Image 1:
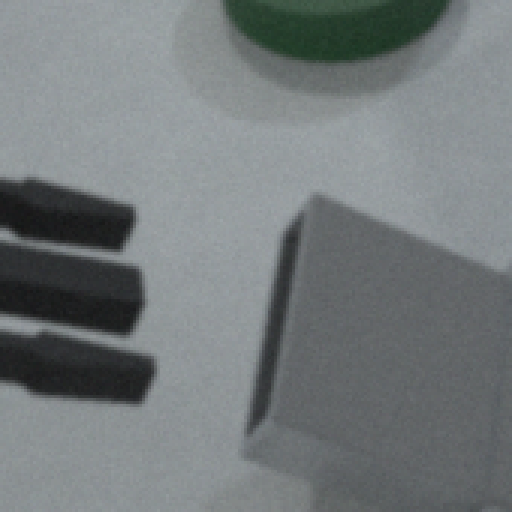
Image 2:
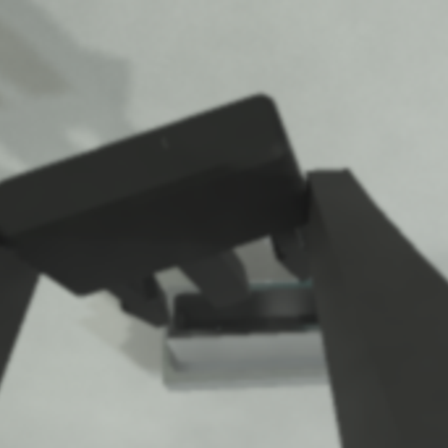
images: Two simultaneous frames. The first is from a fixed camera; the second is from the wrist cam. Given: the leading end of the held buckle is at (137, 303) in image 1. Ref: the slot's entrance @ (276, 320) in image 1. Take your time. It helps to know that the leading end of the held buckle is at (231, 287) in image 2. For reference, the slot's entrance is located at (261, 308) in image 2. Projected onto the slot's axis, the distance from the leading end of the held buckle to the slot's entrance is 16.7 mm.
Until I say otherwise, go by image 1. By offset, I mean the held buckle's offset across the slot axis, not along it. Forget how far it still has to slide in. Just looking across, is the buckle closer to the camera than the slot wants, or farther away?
closer
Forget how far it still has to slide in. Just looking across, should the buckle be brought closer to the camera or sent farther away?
farther away
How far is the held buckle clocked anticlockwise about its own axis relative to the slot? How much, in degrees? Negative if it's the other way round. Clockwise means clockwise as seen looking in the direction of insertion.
13
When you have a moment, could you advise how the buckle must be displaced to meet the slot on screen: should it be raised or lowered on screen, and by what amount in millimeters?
Raised, 4.3 mm
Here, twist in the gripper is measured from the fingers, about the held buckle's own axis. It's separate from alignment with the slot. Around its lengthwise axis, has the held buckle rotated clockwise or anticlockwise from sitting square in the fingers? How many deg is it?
12 degrees anticlockwise
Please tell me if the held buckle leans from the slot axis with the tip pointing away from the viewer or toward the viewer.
away
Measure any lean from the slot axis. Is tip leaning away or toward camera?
away
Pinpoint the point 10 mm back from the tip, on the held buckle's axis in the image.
(51, 287)
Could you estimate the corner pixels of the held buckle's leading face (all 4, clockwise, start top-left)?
(134, 203), (156, 374), (140, 408), (119, 237)
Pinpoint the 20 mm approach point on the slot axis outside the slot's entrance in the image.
(119, 257)
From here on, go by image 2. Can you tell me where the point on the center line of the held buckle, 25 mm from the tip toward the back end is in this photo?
(191, 239)
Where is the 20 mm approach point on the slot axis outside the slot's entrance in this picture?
(261, 283)
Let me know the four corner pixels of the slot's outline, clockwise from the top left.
(172, 293), (347, 285), (350, 323), (173, 331)
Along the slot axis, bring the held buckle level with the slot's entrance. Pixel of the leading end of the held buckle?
(233, 307)
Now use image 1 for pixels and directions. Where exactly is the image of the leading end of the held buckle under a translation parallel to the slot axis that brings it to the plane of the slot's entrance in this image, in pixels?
(269, 355)
